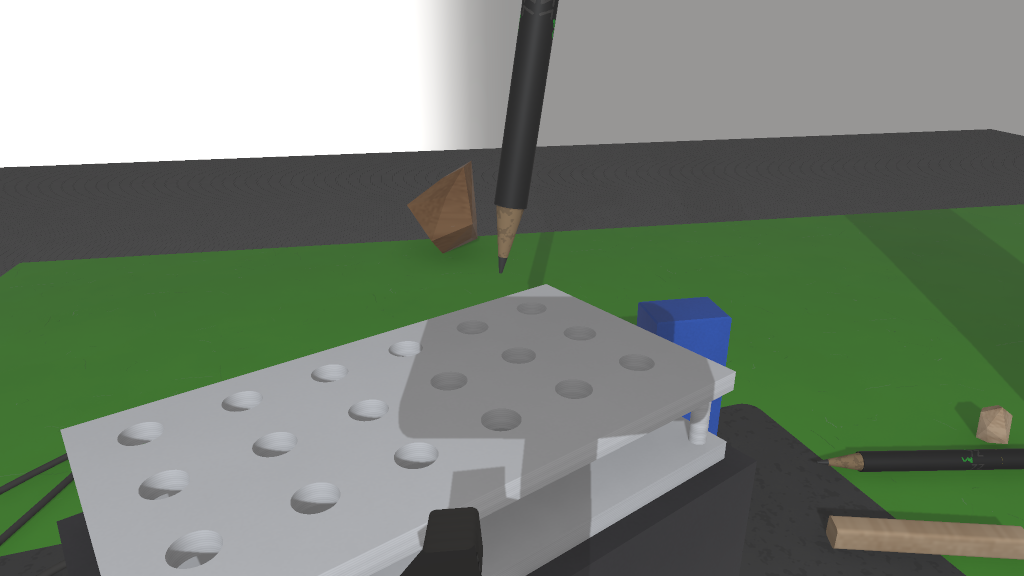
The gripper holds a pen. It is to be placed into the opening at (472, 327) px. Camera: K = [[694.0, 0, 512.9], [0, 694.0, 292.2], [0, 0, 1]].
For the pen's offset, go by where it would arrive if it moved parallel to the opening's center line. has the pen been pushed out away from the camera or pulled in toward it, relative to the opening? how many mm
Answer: pulled in toward the camera, 12.7 mm
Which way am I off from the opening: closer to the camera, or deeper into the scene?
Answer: Closer to the camera.
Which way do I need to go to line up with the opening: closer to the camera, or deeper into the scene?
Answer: Deeper into the scene.
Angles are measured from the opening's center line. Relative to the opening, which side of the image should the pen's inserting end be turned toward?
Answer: Right
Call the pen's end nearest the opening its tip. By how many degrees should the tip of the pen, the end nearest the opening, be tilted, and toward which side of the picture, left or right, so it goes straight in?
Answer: 8.9° to the right
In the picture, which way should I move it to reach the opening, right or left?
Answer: left
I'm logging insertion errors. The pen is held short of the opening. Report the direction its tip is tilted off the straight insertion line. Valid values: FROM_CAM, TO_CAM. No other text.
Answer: TO_CAM
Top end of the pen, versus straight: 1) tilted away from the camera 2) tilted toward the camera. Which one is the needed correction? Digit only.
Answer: 2
